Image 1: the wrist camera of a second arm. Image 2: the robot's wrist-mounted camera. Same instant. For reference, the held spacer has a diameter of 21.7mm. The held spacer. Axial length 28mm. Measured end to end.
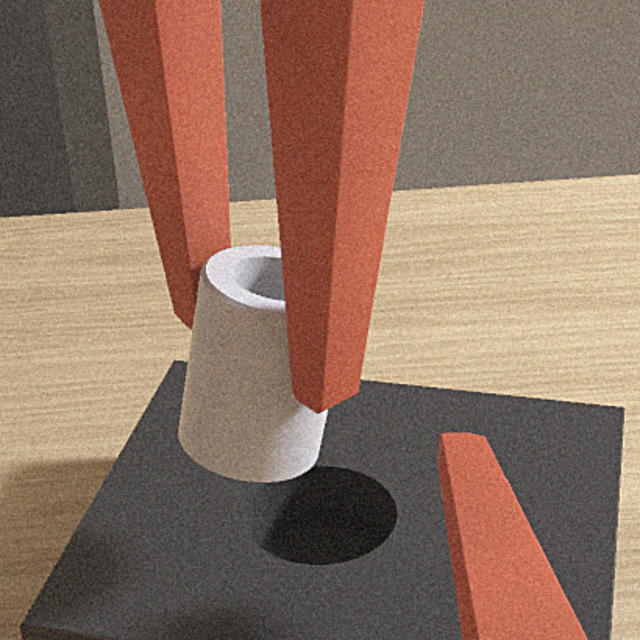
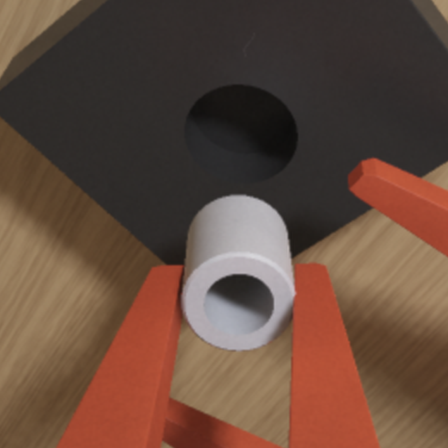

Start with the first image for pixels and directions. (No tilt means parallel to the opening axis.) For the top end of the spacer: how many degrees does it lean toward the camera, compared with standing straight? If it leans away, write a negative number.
-3°
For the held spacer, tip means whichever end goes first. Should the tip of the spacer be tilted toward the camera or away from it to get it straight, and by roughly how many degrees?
Away from the camera, 3°
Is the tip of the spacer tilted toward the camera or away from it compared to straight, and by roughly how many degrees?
Toward the camera, 3°
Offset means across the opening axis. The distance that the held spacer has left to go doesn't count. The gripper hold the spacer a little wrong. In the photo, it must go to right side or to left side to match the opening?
Right side
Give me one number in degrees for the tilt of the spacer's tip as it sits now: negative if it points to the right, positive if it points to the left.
+12°
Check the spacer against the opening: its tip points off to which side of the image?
Left
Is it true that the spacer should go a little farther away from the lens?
Yes
